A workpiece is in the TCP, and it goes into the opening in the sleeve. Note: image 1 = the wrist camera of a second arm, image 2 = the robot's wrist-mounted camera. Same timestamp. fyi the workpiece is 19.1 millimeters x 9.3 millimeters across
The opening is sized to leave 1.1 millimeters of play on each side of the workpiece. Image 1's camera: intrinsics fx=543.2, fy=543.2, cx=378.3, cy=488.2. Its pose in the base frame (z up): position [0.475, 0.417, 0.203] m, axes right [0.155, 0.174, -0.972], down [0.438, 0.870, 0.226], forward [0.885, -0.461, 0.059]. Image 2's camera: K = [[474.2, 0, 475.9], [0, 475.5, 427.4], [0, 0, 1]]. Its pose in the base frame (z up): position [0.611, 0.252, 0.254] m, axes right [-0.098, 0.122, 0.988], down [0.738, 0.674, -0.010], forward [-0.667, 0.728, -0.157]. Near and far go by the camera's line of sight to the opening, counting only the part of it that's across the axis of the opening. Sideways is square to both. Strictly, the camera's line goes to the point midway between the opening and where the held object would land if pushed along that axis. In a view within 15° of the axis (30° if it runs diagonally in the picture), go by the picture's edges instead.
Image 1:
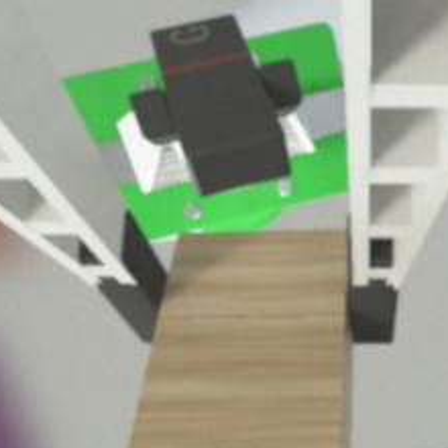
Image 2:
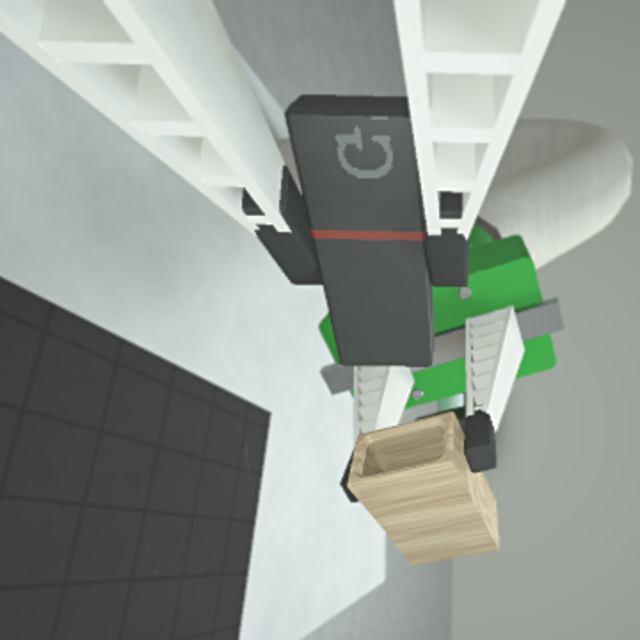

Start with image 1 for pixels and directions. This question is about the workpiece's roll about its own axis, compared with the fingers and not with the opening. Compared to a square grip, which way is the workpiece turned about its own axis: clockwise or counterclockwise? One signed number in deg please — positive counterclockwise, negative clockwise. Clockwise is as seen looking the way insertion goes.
0
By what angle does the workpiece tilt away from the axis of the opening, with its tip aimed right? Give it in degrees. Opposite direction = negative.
17
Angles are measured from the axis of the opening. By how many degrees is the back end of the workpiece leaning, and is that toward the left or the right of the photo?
17°, toward the left.
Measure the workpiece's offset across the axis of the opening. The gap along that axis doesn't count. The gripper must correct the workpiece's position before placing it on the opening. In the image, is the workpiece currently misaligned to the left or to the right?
To the left
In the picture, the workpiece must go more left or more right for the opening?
More right
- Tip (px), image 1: [240, 167]
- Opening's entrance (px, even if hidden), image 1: [273, 272]
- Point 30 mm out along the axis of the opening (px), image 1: [286, 162]
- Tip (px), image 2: [389, 355]
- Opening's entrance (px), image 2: [401, 446]
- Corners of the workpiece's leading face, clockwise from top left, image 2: [351, 344], [431, 345], [429, 367], [345, 366]
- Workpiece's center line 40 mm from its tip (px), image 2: [361, 141]
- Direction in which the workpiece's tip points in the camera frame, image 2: [-0.02, 0.71, 0.71]
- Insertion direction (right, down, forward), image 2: [0.29, 0.66, 0.69]
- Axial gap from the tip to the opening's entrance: 24.6 mm
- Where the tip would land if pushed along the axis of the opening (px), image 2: [430, 432]
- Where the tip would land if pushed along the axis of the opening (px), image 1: [224, 260]
